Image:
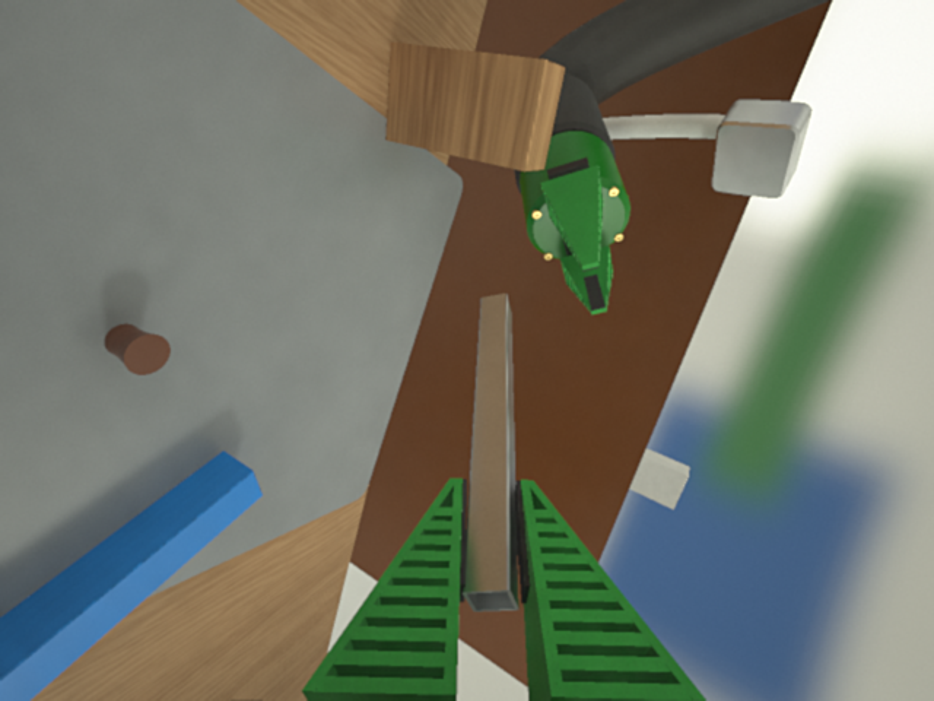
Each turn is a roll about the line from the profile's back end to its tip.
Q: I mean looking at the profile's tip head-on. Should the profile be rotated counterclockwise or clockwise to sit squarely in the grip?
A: Counterclockwise

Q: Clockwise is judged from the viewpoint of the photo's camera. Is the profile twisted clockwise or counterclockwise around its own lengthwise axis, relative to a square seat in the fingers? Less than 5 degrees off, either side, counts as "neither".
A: Counterclockwise

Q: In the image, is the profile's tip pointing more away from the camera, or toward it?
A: Away

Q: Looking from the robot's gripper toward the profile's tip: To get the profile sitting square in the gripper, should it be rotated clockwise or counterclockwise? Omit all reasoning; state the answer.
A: Clockwise
